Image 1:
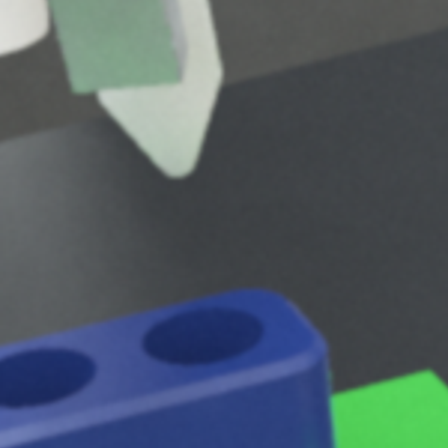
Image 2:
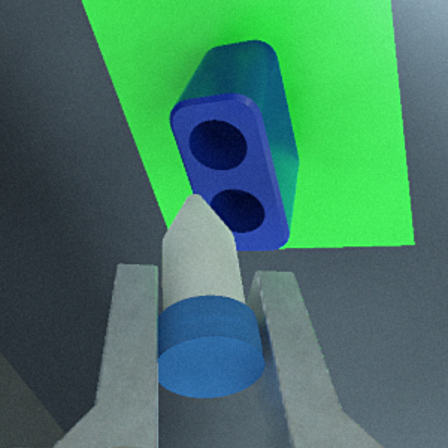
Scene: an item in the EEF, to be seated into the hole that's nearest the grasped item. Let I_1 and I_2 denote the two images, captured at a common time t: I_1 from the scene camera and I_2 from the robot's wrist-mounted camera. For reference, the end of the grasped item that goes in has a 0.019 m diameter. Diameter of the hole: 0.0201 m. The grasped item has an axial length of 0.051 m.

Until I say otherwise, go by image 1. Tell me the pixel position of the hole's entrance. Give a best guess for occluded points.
[202, 335]
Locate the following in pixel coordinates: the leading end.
[178, 166]
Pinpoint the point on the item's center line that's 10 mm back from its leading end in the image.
[167, 117]
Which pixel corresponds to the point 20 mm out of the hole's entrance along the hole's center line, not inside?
[187, 222]
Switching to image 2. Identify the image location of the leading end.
[194, 200]
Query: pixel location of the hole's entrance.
[217, 145]
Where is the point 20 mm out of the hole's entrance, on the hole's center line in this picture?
[204, 180]
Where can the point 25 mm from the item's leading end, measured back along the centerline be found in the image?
[200, 269]
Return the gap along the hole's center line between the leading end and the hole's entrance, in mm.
29.2 mm
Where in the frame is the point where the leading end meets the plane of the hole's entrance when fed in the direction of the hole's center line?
[215, 146]
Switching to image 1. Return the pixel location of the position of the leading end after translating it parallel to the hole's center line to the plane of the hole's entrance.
[200, 334]
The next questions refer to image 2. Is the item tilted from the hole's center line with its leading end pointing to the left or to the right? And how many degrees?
left, 17.9°
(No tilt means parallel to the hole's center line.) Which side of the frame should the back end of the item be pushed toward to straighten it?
Left
